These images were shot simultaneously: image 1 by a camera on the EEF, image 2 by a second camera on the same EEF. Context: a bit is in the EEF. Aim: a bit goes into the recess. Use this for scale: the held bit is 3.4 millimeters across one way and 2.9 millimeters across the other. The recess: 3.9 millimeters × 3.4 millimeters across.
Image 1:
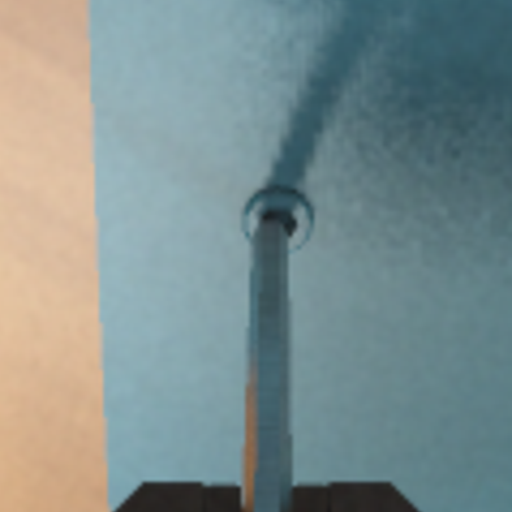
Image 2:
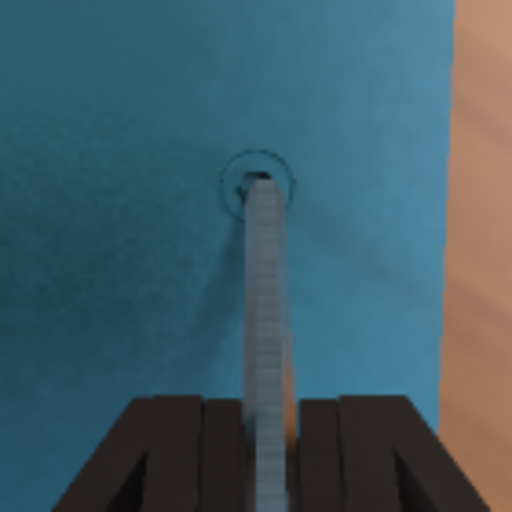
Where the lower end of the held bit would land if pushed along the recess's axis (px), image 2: (265, 189)
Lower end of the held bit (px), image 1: (270, 234)
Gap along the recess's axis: 2.1 mm
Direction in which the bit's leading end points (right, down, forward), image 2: [-0.04, -0.47, 0.88]
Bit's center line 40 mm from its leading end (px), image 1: (267, 439)
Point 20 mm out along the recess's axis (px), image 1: (279, 321)
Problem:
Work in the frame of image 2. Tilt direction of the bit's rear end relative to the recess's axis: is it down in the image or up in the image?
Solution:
Down
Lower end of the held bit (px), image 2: (265, 195)
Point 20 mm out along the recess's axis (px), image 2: (255, 253)
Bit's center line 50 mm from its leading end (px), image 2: (269, 437)
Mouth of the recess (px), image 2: (256, 190)
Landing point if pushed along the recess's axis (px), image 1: (270, 225)
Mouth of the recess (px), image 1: (278, 224)
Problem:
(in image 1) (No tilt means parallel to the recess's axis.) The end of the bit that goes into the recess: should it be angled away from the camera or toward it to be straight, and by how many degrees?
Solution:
Toward the camera, 3°
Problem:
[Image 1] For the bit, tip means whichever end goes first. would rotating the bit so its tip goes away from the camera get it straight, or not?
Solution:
no
